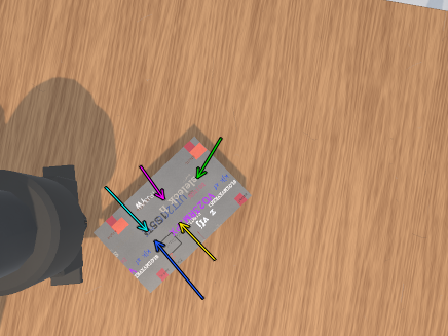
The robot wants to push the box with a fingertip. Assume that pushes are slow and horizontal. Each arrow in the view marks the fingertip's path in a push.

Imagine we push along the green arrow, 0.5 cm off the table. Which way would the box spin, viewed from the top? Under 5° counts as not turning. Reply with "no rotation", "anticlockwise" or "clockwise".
no rotation

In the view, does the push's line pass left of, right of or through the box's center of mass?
Through it

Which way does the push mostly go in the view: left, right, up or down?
down
